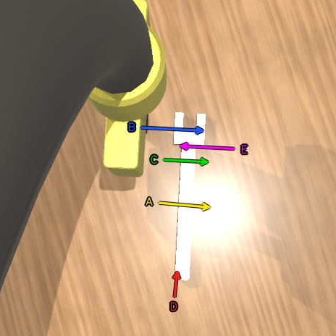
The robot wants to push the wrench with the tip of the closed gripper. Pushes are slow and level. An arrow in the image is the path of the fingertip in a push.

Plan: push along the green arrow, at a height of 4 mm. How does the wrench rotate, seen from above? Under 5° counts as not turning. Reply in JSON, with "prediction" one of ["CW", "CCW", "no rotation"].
{"prediction": "CW"}
